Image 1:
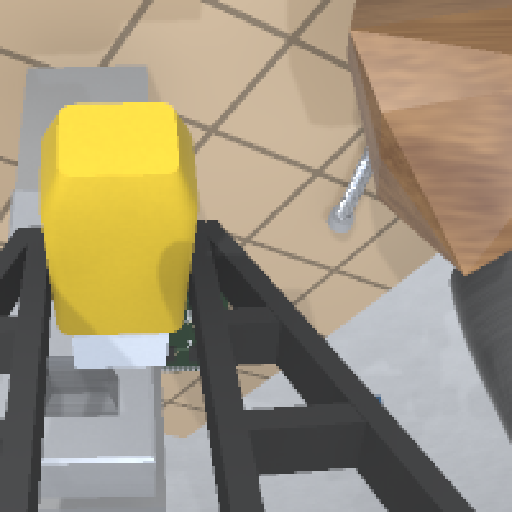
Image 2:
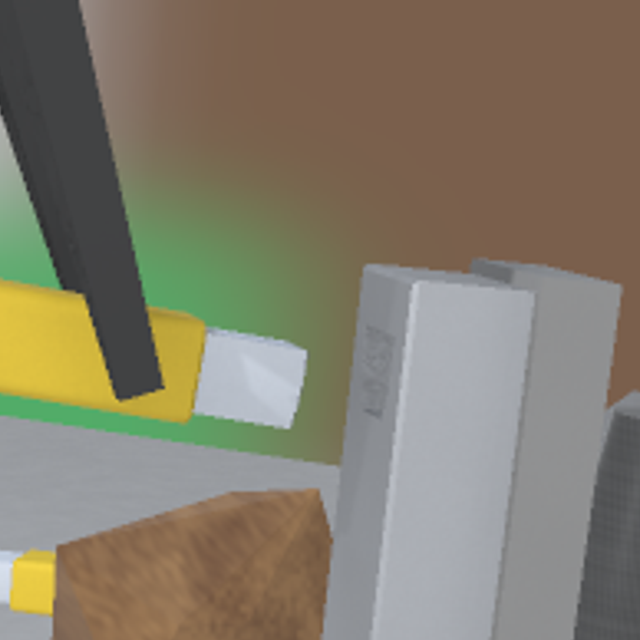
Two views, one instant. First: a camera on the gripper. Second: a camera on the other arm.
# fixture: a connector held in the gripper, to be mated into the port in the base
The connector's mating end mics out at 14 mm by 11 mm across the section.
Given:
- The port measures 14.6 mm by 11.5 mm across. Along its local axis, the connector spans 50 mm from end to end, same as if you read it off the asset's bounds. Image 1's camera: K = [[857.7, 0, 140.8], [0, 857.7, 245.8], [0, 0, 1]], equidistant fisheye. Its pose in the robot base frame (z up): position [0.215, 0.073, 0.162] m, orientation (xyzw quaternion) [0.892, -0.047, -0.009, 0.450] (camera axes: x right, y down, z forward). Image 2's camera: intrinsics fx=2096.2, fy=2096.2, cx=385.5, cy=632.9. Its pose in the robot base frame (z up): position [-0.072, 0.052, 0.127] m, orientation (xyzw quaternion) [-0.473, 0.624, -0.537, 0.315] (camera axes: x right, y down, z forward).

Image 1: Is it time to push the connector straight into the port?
No. Swing the connector's tail end 5° further from the camera, pivoting on its tip. Shift the connector 7.9 mm to the left and 3.0 mm nearer to the camera. Then slide it straight in.
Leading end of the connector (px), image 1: [119, 336]
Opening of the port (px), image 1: [75, 385]
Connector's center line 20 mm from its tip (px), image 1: [118, 273]
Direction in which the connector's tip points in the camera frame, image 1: [-0.02, 0.52, 0.85]
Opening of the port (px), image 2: [375, 372]
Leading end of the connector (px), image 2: [290, 385]
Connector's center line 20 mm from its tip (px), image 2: [149, 360]
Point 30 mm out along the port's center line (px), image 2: [157, 353]
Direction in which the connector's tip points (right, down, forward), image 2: [0.95, 0.13, 0.29]
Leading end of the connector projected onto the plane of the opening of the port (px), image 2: [358, 391]
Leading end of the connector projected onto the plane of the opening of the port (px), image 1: [120, 365]
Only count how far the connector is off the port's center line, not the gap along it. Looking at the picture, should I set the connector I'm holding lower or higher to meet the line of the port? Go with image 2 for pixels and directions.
higher
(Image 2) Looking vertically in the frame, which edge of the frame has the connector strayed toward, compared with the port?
The bottom edge
